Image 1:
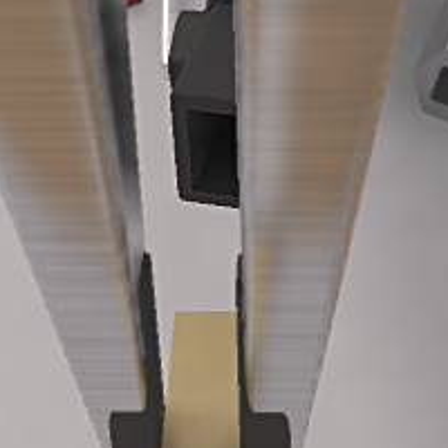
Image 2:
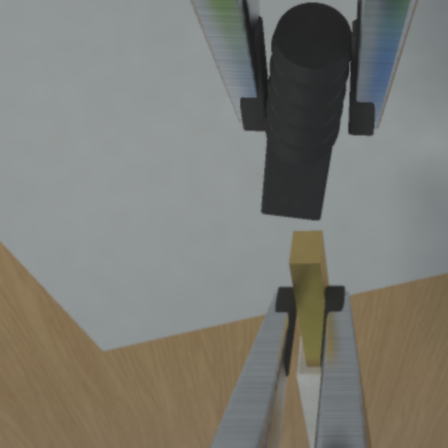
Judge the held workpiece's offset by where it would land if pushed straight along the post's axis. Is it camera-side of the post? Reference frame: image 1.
Yes.
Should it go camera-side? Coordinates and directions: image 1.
No.
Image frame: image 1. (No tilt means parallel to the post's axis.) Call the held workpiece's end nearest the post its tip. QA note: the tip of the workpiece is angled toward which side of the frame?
Left
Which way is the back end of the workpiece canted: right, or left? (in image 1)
It's canted right.
